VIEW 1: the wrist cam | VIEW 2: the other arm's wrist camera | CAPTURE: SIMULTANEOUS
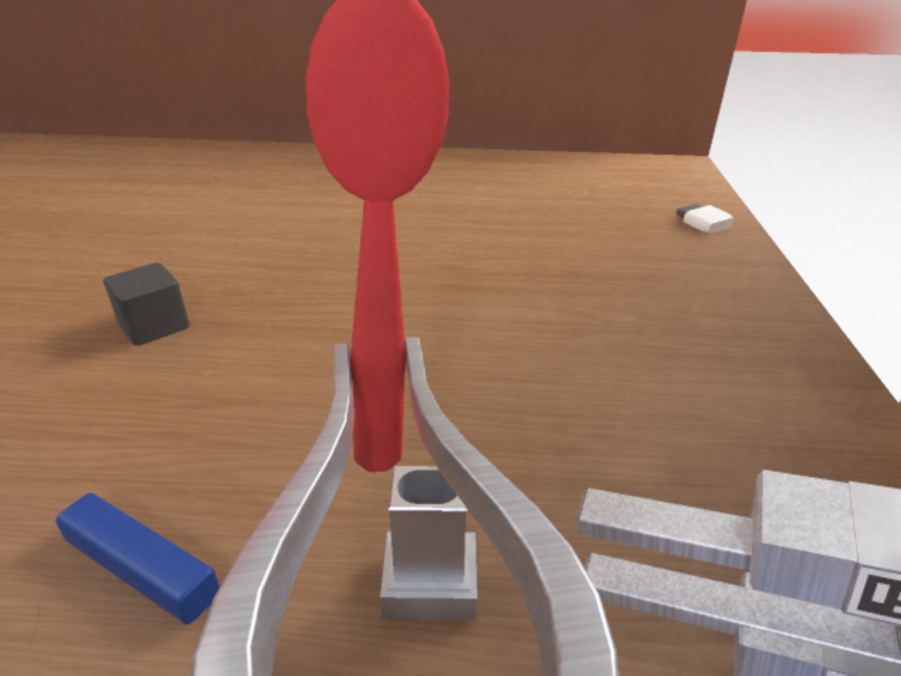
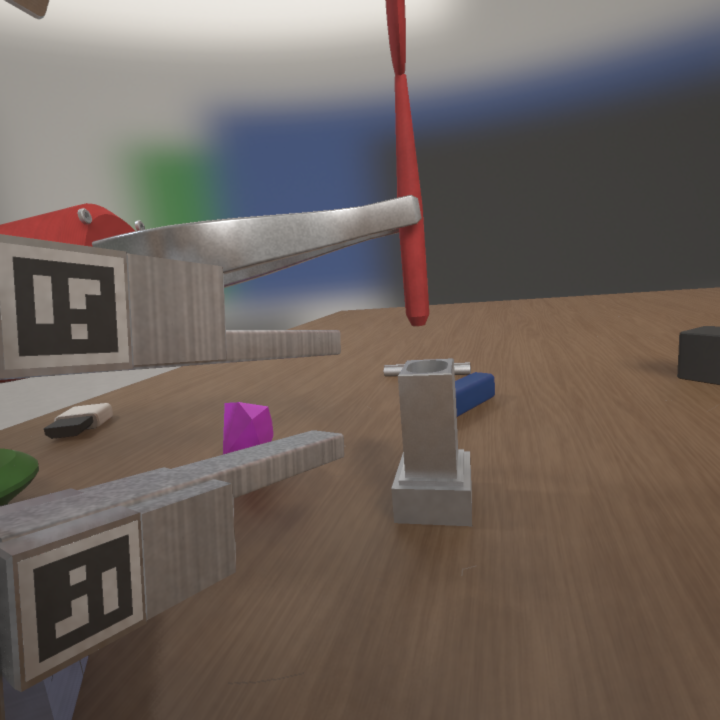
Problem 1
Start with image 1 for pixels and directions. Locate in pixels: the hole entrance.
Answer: x=428, y=486
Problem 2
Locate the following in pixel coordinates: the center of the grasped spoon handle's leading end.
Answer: x=378, y=465
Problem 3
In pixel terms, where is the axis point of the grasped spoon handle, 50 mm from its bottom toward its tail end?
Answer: x=378, y=321
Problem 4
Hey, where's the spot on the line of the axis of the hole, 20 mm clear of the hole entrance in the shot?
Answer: x=427, y=438
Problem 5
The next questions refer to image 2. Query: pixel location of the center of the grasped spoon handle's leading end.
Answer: x=418, y=324
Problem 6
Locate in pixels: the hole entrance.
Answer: x=427, y=366
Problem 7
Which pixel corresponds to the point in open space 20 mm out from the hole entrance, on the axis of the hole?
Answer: x=423, y=307
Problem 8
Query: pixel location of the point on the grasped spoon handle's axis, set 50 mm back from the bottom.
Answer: x=407, y=180
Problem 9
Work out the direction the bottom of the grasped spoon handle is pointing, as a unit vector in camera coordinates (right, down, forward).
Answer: [0.10, 0.96, 0.25]
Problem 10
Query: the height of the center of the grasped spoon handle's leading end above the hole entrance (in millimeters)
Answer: 12.8 mm
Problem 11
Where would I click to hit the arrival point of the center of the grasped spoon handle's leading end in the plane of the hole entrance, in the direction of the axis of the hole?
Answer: x=420, y=358
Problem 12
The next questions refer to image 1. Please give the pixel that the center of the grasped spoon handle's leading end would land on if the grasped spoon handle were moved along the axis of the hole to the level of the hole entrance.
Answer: x=380, y=495
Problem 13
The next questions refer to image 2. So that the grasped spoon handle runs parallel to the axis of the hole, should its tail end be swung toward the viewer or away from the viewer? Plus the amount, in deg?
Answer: Away, 3 degrees
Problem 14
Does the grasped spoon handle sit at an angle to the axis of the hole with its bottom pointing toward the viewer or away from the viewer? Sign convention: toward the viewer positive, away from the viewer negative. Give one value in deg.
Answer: -3
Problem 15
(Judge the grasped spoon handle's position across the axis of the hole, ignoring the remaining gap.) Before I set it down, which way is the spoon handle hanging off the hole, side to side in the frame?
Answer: Left
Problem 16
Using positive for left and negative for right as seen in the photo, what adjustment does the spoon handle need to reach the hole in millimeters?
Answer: -2.3 mm
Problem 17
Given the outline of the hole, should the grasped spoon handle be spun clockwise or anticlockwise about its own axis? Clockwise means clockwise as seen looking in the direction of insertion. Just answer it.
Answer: Clockwise
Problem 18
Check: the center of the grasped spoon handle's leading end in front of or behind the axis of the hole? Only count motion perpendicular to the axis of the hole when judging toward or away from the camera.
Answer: Behind
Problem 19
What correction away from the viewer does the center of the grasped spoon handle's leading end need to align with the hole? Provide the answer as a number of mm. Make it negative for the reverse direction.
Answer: -14.6
